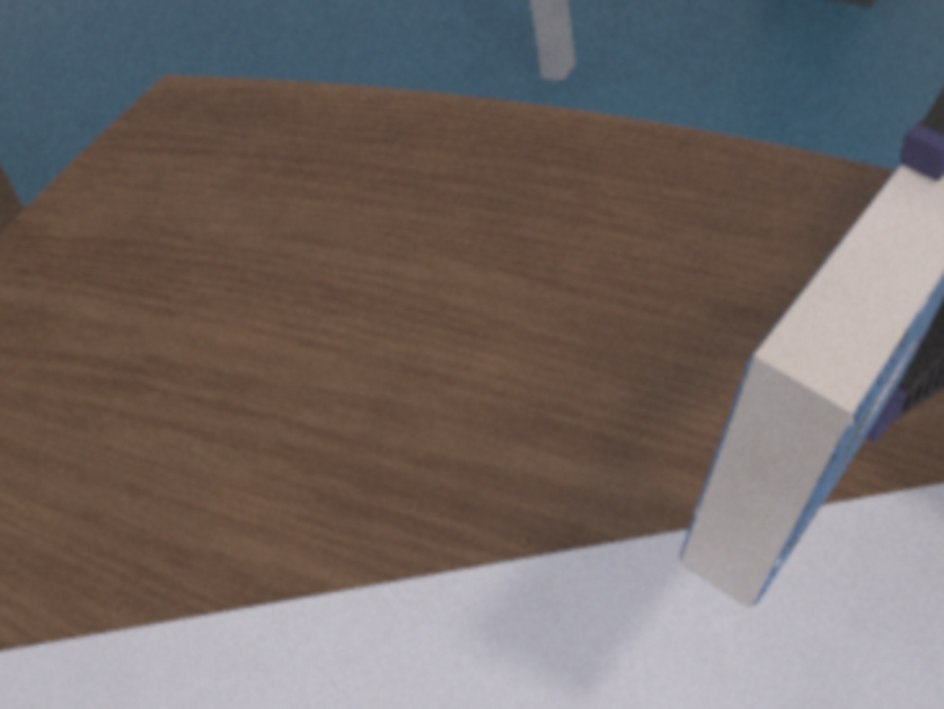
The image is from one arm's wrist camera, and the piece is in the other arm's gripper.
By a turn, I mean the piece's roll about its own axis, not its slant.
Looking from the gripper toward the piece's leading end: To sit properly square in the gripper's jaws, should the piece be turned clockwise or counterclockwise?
Clockwise

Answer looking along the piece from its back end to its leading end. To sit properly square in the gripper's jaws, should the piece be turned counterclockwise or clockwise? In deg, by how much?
Clockwise, 9.3°
